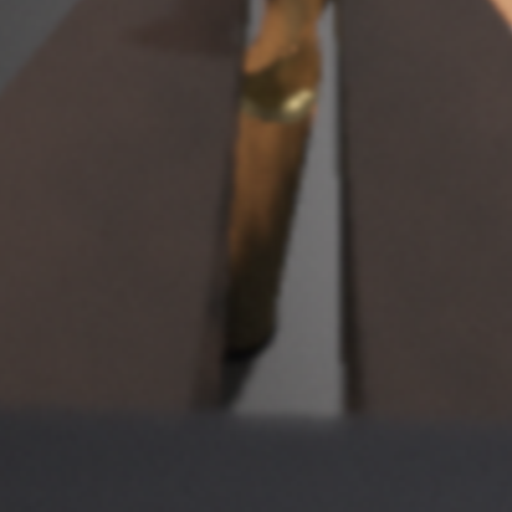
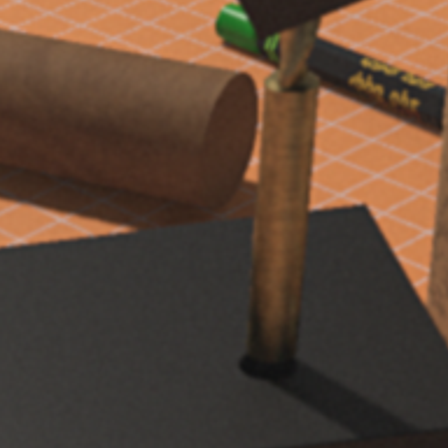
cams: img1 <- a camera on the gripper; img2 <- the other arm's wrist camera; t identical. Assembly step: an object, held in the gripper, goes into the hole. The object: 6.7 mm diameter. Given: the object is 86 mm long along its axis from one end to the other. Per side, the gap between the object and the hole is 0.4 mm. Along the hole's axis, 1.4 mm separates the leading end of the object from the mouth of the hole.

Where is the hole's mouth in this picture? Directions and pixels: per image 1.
[233, 320]
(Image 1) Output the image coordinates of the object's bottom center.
[237, 315]
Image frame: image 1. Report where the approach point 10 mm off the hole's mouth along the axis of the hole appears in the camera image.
[236, 267]
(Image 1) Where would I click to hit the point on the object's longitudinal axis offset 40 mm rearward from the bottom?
[276, 67]
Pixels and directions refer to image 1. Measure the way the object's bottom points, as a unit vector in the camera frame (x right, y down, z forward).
[-0.10, 0.64, 0.76]
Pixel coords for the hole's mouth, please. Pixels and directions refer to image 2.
[269, 364]
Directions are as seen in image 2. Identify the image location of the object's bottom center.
[271, 354]
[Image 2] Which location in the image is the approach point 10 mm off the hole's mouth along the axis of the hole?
[271, 298]
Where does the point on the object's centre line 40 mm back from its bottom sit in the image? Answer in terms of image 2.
[293, 65]
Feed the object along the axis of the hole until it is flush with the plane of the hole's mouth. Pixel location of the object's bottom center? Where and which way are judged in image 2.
[270, 363]
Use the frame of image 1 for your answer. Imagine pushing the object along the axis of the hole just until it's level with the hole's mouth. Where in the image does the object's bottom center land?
[237, 322]
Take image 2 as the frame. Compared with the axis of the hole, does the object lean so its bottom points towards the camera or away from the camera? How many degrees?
Towards, 1.9 deg
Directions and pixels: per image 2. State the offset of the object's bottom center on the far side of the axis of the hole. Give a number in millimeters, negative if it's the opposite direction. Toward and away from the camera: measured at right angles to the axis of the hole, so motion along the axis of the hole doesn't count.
+0.3
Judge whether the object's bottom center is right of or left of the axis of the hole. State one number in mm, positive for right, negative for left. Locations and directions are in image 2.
+0.2
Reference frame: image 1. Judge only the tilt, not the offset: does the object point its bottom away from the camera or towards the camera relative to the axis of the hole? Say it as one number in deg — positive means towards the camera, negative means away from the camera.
-0.8
